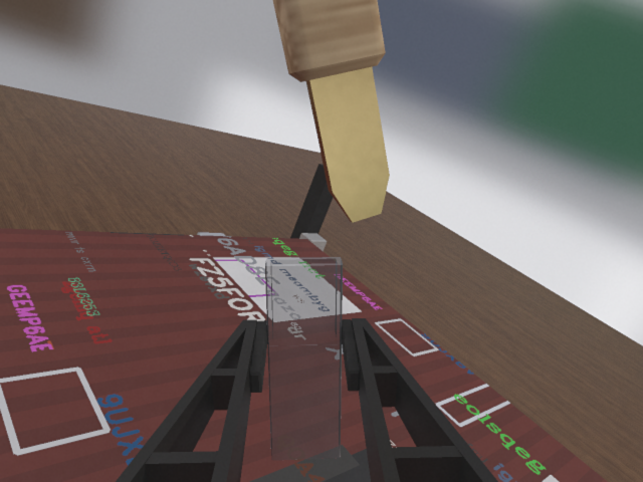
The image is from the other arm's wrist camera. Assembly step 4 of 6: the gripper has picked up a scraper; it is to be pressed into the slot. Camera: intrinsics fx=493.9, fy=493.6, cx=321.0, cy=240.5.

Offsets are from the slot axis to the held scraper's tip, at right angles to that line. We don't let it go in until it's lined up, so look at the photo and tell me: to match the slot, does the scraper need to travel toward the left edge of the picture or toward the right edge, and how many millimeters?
Toward the left edge, 13.9 mm

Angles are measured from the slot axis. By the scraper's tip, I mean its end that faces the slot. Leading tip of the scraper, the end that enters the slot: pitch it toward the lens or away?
Toward the lens

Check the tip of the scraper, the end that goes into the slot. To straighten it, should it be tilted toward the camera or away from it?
Toward the camera

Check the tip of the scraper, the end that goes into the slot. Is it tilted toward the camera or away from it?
Away from it

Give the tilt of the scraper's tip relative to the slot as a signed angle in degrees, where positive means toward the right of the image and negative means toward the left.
+11.6°

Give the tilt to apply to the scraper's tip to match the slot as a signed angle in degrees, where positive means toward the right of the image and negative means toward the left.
-11.6°

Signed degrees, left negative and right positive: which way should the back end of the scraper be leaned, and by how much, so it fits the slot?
+11.6°
